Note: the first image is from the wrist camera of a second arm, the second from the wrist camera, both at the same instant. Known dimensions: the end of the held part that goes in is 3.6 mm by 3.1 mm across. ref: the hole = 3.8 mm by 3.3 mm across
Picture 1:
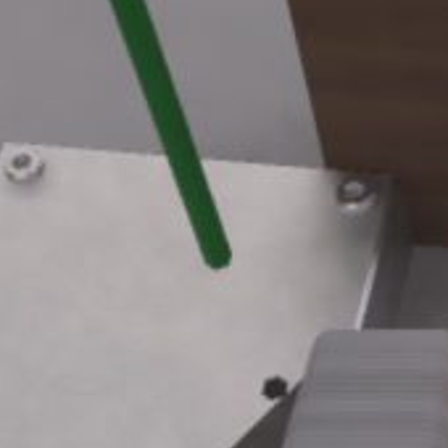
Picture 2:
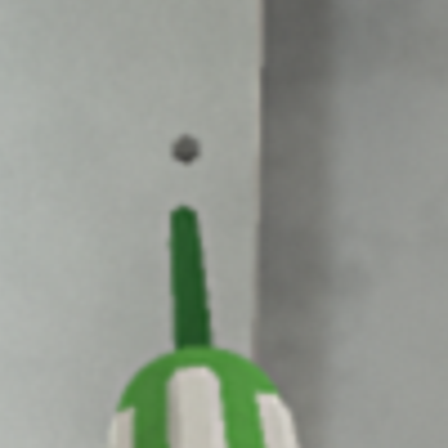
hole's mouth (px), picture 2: (186, 149)
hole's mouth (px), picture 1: (274, 387)
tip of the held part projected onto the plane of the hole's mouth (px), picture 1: (263, 403)
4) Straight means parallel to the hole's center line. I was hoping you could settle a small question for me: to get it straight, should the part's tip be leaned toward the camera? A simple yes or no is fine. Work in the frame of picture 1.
Yes
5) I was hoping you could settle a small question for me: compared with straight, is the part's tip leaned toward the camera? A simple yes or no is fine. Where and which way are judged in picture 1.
No
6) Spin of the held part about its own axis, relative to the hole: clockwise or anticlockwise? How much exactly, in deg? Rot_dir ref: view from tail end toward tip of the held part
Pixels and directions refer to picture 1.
Can't tell exactly from this view: somewhere between 12° clockwise and 17° anticlockwise. A closer look or another angle would help.
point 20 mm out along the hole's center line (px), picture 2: (189, 175)
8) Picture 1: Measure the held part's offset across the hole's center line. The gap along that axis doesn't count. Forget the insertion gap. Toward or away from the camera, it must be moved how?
Away from the camera
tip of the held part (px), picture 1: (219, 259)
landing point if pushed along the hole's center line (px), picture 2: (179, 170)
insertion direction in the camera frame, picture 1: [0.07, 0.62, 0.78]
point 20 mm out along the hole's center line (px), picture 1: (249, 304)
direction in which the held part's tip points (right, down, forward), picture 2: [0.01, -0.32, 0.95]
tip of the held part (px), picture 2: (183, 219)
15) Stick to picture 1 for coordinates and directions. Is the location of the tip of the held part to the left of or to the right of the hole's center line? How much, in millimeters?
left, 2.0 mm
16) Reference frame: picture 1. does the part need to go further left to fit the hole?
no
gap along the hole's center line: 33.2 mm
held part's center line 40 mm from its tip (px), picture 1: (148, 60)
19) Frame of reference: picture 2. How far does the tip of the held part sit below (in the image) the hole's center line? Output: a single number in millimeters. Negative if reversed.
+2.7
